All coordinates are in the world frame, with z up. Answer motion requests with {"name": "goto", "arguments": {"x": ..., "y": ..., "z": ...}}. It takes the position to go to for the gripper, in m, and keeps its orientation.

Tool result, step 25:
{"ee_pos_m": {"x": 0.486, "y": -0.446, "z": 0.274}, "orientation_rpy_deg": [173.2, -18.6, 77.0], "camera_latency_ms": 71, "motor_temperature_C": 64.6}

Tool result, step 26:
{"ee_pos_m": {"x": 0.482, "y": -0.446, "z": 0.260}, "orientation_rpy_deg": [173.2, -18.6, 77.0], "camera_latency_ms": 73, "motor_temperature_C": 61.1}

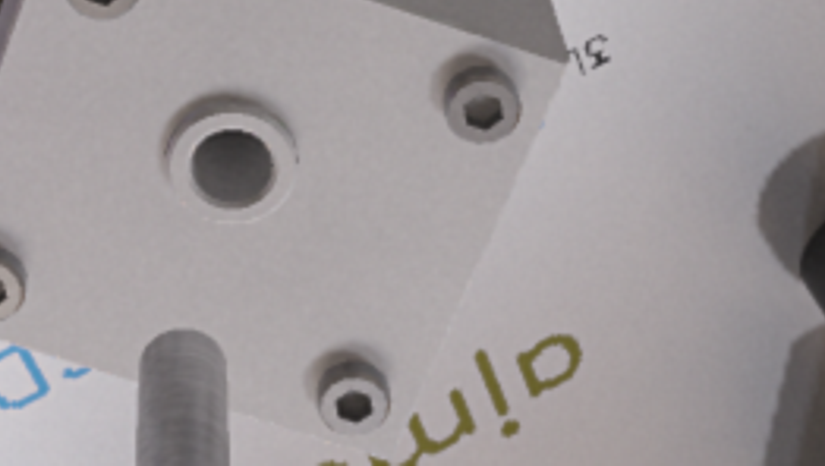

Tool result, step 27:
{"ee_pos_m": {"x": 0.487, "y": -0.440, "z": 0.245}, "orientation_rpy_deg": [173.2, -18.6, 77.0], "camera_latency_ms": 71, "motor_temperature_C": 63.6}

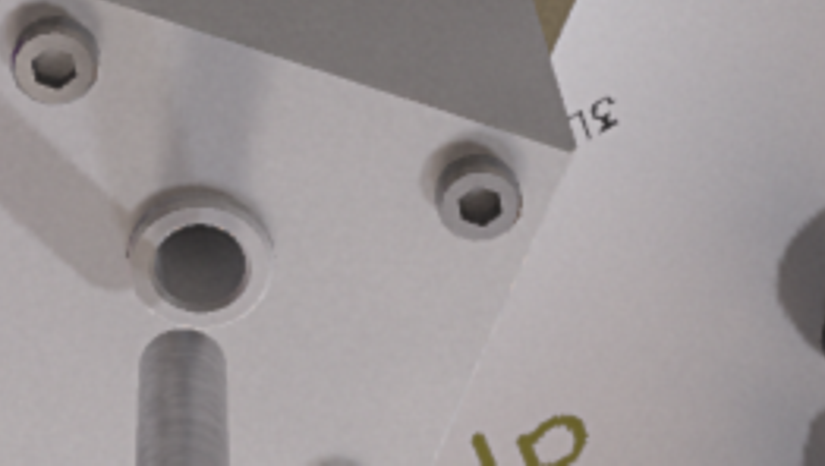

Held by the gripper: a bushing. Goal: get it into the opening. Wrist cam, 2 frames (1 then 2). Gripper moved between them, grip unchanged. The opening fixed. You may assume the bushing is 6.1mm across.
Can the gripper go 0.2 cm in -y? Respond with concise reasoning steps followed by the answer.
Now at {"x": 0.487, "y": -0.440, "z": 0.245}
Move by {"x": 0.000, "y": -0.002, "z": 0.000}
x: 0.487 + 0.000 = 0.487
y: -0.440 - 0.002 = -0.442
z: 0.245 + 0.000 = 0.245
=> {"name": "goto", "arguments": {"x": 0.487, "y": -0.442, "z": 0.245}}
